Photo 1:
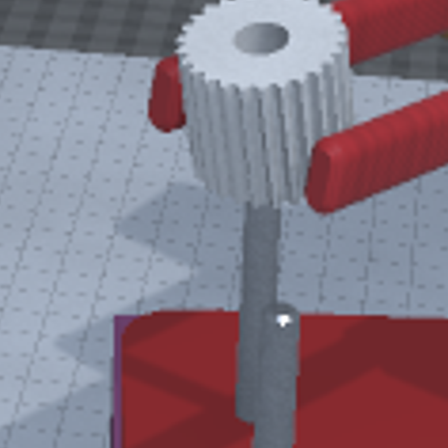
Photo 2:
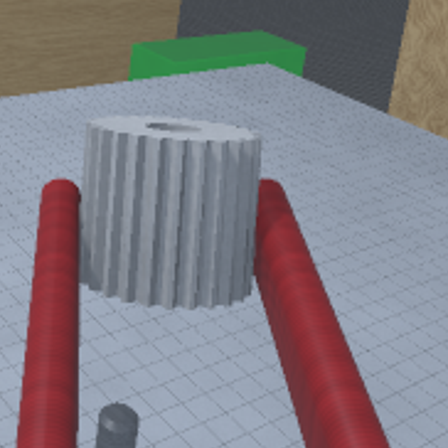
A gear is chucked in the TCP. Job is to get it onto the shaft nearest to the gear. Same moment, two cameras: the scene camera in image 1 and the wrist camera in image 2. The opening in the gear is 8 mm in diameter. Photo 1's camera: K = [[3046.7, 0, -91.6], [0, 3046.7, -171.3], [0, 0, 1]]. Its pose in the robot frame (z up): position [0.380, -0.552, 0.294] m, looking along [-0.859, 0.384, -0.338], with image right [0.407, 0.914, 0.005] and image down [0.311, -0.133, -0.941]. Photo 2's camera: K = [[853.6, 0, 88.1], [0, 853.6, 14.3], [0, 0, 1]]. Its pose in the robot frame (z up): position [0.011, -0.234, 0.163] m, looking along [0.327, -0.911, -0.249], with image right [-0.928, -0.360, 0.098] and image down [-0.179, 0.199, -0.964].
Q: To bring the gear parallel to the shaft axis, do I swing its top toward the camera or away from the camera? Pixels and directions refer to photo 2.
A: toward

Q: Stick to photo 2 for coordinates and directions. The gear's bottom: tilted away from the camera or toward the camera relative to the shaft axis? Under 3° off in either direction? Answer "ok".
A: toward

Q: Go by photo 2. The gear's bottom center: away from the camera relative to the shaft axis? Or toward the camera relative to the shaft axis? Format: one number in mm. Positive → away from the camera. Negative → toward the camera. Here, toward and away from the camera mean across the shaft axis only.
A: -0.9

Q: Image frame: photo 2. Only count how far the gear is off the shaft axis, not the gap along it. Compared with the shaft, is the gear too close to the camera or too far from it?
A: Too close

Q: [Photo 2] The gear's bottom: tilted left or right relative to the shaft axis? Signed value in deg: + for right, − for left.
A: 4
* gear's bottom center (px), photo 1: [274, 155]
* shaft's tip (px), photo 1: [280, 308]
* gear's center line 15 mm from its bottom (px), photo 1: [265, 73]
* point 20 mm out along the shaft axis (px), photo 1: [286, 186]
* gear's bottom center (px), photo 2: [162, 279]
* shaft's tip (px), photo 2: [119, 413]
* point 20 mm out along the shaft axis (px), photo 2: [134, 293]
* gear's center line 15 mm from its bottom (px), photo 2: [170, 171]
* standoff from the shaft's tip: 23.4 mm
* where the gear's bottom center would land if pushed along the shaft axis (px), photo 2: [143, 421]
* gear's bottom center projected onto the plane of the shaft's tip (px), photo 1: [267, 297]

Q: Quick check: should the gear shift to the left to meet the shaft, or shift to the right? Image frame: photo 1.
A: It should shift to the right.
